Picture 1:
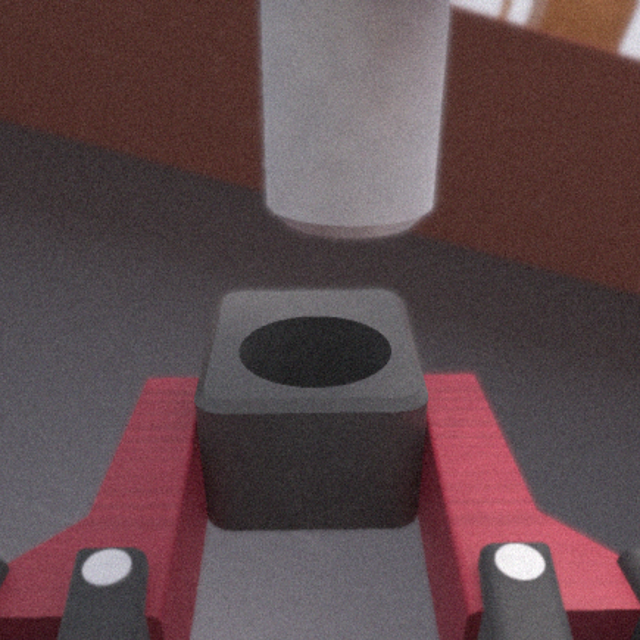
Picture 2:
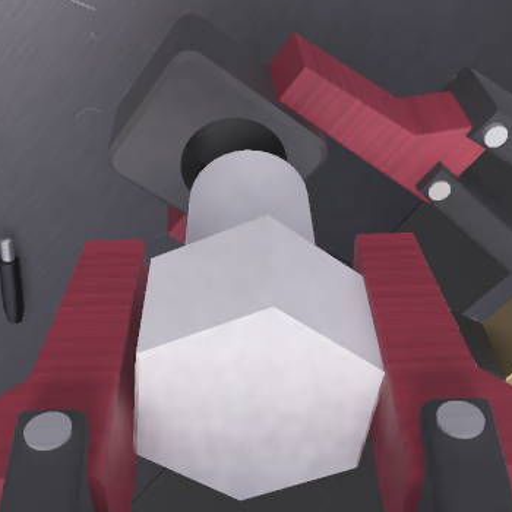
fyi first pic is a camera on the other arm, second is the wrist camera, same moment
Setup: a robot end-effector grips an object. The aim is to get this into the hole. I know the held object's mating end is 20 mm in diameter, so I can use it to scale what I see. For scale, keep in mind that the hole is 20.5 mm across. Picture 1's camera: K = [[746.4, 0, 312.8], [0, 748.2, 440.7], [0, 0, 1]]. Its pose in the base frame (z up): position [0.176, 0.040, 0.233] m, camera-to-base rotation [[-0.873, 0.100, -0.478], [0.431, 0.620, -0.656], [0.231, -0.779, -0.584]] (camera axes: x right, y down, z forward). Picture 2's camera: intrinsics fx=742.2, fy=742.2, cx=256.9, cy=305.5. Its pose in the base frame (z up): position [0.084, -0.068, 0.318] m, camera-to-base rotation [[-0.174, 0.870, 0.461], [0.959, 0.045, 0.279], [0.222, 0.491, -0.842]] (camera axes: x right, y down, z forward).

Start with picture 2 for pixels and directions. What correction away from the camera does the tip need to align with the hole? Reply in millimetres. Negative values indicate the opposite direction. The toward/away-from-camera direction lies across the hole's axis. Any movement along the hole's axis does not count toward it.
3.7
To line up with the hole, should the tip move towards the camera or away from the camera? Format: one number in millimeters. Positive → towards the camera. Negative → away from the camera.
-3.7
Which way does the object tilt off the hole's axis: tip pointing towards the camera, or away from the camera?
Away
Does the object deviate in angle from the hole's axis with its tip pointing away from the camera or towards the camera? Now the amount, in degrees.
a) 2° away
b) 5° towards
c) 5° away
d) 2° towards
a
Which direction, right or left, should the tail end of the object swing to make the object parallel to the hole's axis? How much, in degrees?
1° right
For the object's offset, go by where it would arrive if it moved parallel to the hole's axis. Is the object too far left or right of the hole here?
right
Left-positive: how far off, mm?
-2.3 mm
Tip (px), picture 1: [348, 218]
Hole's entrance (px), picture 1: [315, 348]
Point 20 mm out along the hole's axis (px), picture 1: [313, 198]
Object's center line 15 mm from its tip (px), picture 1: [352, 82]
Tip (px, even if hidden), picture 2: [248, 198]
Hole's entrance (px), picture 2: [234, 167]
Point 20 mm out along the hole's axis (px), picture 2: [236, 225]
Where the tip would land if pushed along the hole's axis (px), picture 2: [245, 149]
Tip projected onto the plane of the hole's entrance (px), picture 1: [346, 346]
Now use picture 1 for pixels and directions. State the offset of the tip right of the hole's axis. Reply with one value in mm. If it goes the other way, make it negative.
4.2
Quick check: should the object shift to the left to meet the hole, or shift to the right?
It should shift to the left.
